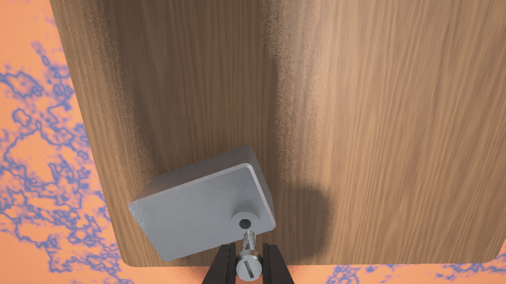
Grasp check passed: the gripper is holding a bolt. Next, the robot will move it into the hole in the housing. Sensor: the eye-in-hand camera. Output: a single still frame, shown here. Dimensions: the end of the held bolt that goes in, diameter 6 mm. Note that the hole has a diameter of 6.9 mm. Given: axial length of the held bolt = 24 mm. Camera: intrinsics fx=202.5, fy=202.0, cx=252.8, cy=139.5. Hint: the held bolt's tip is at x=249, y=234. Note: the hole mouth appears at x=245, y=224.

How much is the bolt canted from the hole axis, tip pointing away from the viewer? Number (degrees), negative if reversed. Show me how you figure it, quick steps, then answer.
Tip at x=249, y=234
20 mm back along its center line: x=249, y=262
If it were straight, that would be at x=248, y=270
The difference has a component of 7.4 px toward the viewer
At about 1.83 px/mm, that's 7.4 / 1.83 = 4.0 mm
Its rear end leans asin(4.0 / 20) = 12° that way, so its tip points away from the viewer
Answer: 12

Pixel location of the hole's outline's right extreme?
x=251, y=224

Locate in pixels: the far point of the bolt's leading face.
x=249, y=239

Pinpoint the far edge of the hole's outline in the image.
x=244, y=229

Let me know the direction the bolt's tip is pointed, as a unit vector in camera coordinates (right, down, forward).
[-0.01, -0.11, 0.99]

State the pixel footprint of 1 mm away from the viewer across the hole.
1.5

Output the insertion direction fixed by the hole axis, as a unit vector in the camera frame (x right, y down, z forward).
[0.00, -0.31, 0.95]

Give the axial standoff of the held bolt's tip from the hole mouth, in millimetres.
9.7 mm

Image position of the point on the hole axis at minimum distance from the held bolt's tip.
x=244, y=237

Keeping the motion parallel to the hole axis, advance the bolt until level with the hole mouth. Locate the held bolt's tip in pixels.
x=250, y=221
